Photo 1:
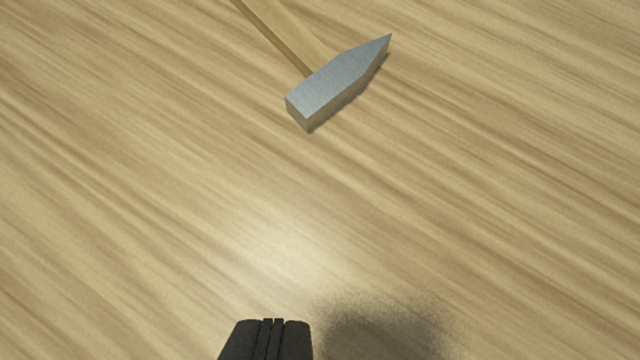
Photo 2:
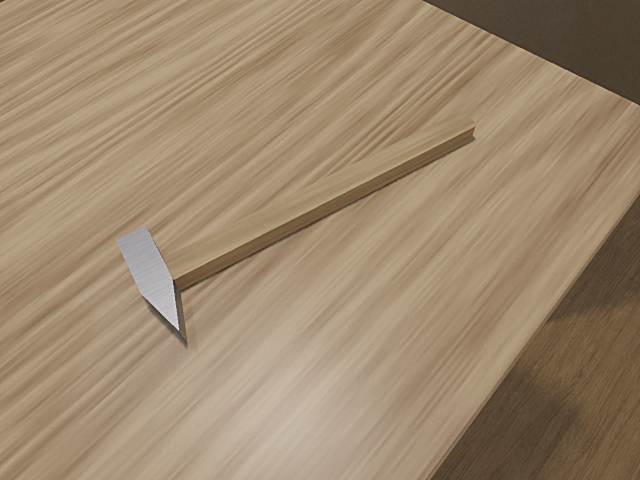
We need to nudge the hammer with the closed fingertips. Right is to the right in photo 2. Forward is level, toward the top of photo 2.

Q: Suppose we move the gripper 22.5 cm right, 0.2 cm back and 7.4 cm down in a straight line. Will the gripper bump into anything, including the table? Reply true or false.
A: false
